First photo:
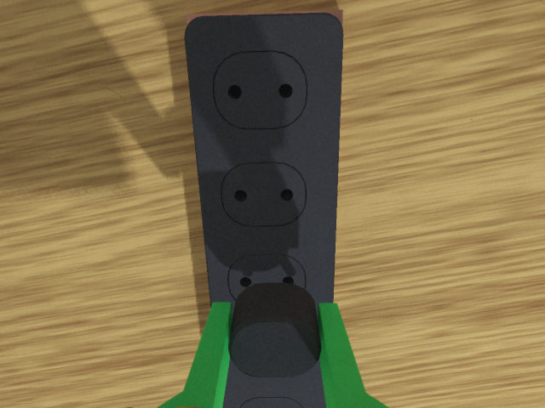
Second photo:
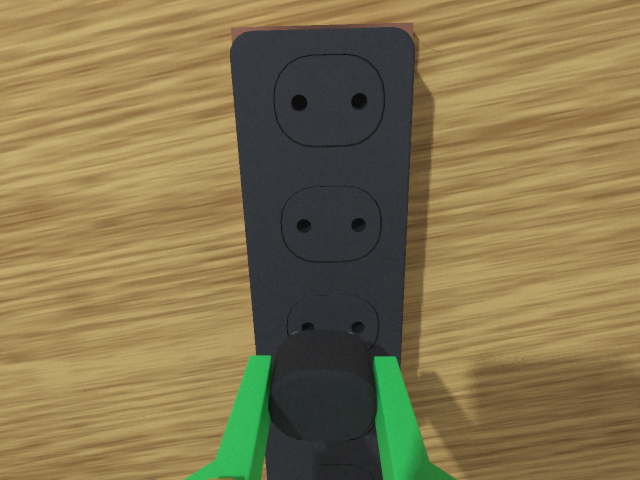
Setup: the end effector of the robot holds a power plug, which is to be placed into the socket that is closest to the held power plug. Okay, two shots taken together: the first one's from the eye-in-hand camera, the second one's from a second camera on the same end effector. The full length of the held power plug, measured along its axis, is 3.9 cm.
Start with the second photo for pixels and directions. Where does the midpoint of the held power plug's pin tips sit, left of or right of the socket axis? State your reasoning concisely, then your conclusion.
Tip at (322, 335), socket at (332, 327)
Gap along the axis ≈ 5.0 mm
Pushed straight in, it lands at (322, 328)
Its miss has a component of 10.0 px left
Scale that way ≈ 2.63 px/mm
Offset = 10.0 / 2.63 = 3.8 mm
Final answer: left

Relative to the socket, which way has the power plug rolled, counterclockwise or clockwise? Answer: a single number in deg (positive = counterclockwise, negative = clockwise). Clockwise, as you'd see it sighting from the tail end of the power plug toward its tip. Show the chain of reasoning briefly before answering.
Across its tip, its midline runs from (291, 335) to (354, 336)
Matched to the socket, that would run from (291, 336) to (354, 335)
So it's rolled about 2° clockwise
Final answer: -2

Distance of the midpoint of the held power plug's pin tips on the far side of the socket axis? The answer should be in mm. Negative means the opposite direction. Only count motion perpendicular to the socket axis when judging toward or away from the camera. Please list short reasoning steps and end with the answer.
The second photo: tip at (322, 335), socket at (332, 327)
The first photo: tip at (275, 287), socket at (266, 281)
Let g be the gap along the axis, d the offset away from the second photo's camera, and s the offset to the right in the second photo
s ≈ -3.8 mm
In the second photo it looks 2.8 mm out along the axis: 0.53 g + 0.85 d + 0.02 s = 2.8
In the first photo it looks 2.3 mm out along the axis: 0.54 g - 0.84 d + 0.05 s = 2.3
Solving: g = 5.0 mm, d = 0.3 mm
Final answer: 0.3

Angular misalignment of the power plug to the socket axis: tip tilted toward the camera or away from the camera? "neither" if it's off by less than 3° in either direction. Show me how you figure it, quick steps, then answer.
Tip at (322, 335)
30 mm back along its center line: (322, 389)
If it were straight, that would be at (322, 389)
The difference has a component of 0.0 px toward the camera
At about 2.64 px/mm, that's 0.0 / 2.64 = 0.0 mm
Its tail end leans asin(0.0 / 30) = 0° that way
Final answer: neither
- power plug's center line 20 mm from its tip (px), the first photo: (274, 316)
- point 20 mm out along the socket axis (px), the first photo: (265, 309)
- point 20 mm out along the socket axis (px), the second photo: (334, 359)
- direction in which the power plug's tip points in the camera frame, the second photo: [0.01, -0.36, 0.93]
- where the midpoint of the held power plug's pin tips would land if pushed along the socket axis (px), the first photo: (275, 281)
